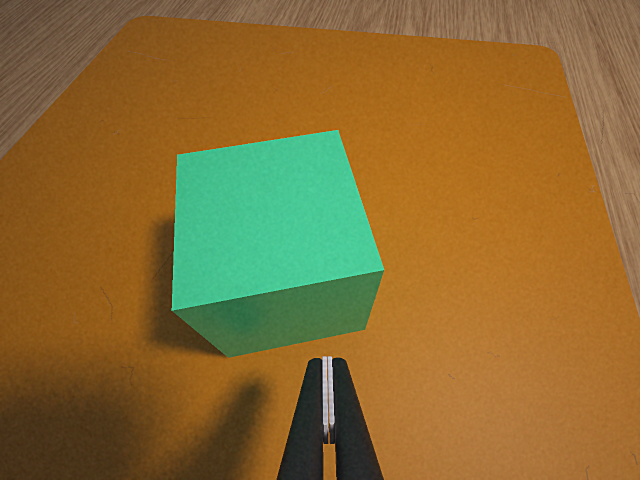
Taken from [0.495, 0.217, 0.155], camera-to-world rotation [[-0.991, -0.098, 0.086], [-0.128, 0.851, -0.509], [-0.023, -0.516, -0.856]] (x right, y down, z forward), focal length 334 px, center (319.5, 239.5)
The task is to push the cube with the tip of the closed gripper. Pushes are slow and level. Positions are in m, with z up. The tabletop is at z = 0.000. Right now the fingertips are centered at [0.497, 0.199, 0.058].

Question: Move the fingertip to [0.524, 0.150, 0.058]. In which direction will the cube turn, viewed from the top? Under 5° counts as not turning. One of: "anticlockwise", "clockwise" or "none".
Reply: none

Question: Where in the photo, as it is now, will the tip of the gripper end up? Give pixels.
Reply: [270, 212]

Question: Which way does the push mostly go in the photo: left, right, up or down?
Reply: up
